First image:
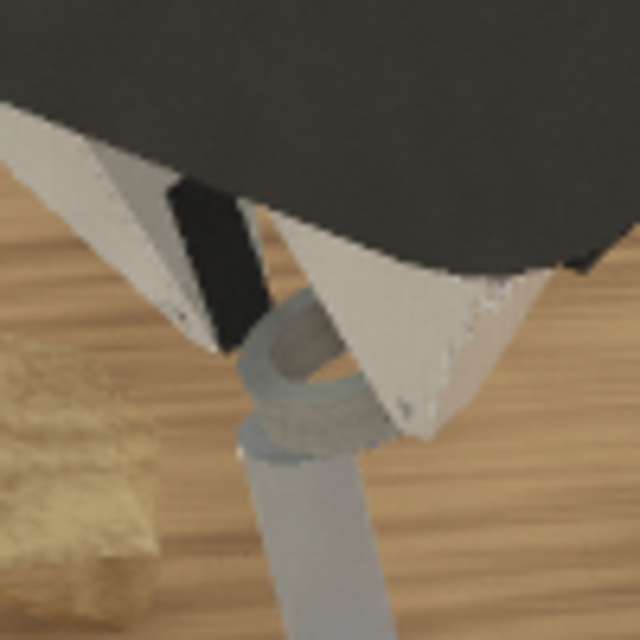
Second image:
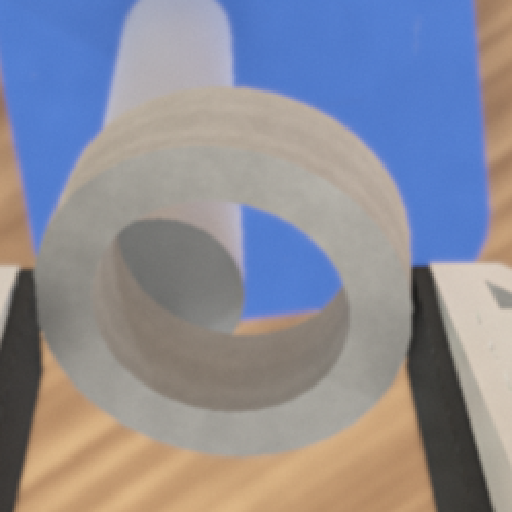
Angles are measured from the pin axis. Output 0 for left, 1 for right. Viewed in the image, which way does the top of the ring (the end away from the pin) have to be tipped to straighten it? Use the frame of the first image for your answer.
1

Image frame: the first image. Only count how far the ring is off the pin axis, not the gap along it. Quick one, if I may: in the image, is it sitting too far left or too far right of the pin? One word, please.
right

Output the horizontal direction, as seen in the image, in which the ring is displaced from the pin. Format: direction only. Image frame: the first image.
right
